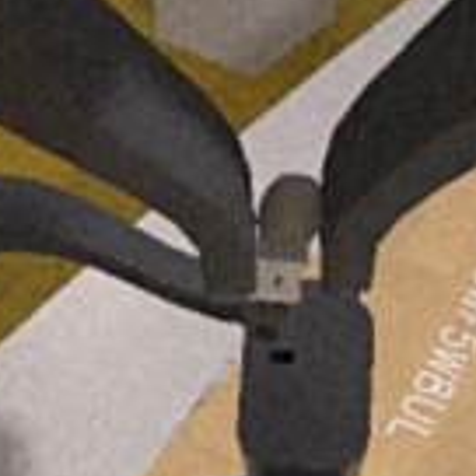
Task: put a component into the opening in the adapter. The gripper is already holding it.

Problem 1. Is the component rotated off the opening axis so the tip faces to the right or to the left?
Left

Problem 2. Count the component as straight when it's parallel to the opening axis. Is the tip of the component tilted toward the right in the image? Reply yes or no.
no

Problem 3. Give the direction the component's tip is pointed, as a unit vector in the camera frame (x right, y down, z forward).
[-0.08, 0.15, 0.98]

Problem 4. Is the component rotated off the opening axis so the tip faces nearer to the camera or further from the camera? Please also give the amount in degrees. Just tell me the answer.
0.0°

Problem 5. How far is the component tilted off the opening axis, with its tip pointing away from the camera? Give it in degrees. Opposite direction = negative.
0.0

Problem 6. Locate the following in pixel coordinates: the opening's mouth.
(281, 356)

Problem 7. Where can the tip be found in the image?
(264, 335)

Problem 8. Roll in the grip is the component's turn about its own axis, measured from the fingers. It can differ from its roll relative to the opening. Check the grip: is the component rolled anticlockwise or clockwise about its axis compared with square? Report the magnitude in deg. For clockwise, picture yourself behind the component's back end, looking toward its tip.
Can't tell exactly from this view: somewhere between 27.0° clockwise and 12.0° anticlockwise. A closer look or another angle would help.

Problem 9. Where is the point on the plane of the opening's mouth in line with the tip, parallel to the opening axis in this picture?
(266, 355)

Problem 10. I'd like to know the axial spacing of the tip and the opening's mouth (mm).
11.7

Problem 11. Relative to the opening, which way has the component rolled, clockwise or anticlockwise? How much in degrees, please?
Unclear from this view: somewhere between 14.0° clockwise and 25.0° anticlockwise. I'd look again from closer, or from another side.
